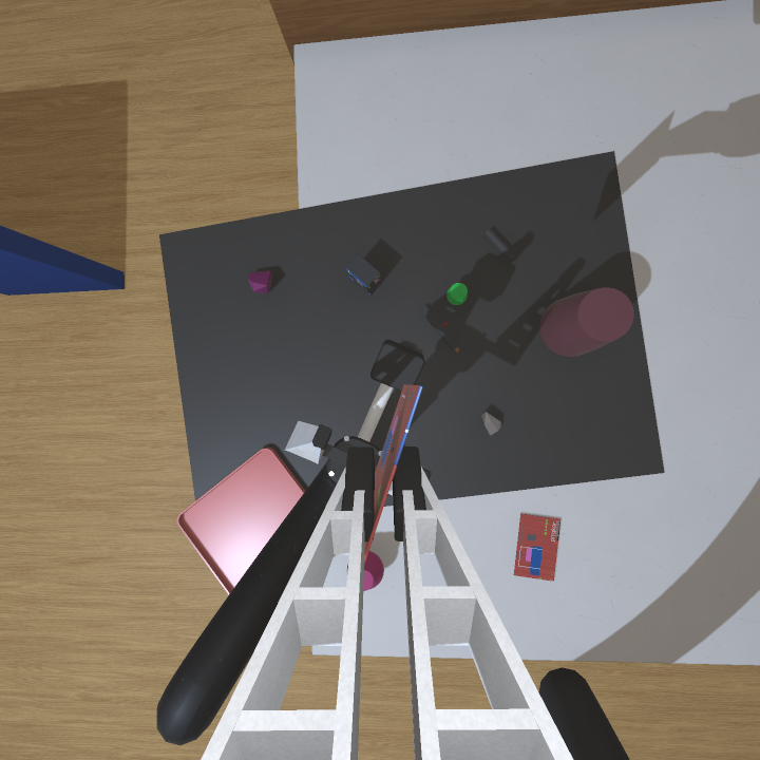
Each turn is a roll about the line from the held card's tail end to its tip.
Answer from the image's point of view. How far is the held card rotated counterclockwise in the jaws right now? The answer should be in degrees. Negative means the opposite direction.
-19
